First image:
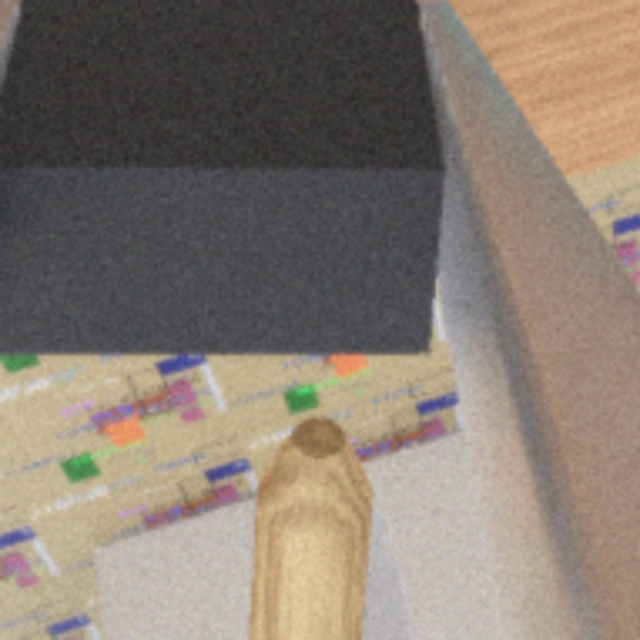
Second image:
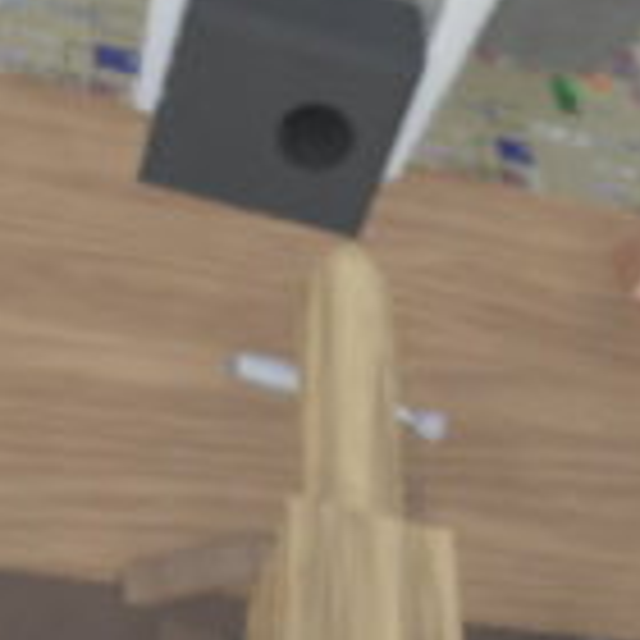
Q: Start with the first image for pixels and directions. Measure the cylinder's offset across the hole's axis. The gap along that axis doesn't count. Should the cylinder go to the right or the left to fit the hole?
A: It should go to the left.
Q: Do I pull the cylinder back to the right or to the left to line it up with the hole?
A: left
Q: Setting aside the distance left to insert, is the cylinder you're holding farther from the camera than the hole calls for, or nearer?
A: Farther
